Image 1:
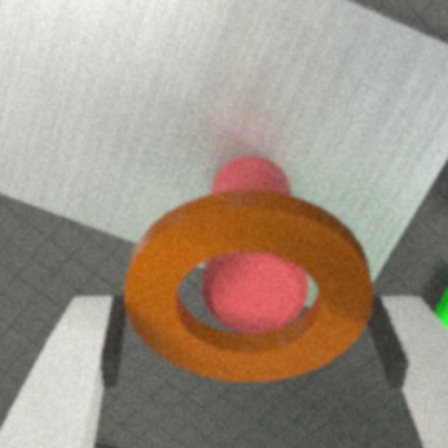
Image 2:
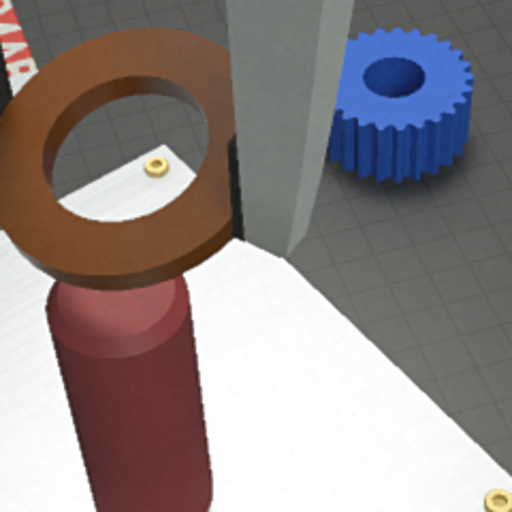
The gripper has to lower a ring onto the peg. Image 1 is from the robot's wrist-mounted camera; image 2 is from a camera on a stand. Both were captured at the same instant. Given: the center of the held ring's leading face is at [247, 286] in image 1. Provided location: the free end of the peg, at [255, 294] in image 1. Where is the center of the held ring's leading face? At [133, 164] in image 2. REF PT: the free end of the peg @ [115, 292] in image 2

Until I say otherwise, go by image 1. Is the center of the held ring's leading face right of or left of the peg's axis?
left
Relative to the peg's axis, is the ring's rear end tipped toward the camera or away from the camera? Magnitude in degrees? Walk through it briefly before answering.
If it were straight, the ring would be seen about 29° from end-on
It's seen about 44° from end-on
Its rear end leans 44 - 29 = 15° away from the camera, so its leading end points toward the camera
So: 15 degrees away
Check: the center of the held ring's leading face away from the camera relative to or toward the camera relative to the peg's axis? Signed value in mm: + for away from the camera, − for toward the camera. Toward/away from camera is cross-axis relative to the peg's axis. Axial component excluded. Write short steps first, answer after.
Image 1: leading end at [247, 286], peg at [255, 294]
Image 2: leading end at [133, 164], peg at [115, 292]
Let g be the gap along the axis, d the offset away from image 1's camera, and s the offset to the right in image 1
s ≈ -1.4 mm
In image 1 it looks -1.3 mm out along the axis: 0.5 g + 0.87 d + 0.01 s = -1.3
In image 2 it looks 17.0 mm out along the axis: 0.67 g - 0.57 d - 0.48 s = 17.0
Solving: g = 15.5 mm, d = -10.4 mm
So: -10.4
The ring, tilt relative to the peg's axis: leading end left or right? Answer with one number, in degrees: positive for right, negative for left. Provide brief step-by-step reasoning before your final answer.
Leading end at [247, 286]
10 mm back along its center line: [246, 331]
If it were straight, that would be at [247, 318]
The difference has a component of 1.8 px left
At about 6.45 px/mm, that's 1.8 / 6.45 = 0.3 mm
Its rear end leans asin(0.3 / 10) = 2° that way, so its leading end points right
So: +2
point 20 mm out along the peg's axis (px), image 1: [257, 354]
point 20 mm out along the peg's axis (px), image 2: [96, 192]
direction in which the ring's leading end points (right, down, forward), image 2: [0.23, 0.44, 0.87]
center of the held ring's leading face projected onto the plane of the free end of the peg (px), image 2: [145, 240]
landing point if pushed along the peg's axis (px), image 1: [245, 246]
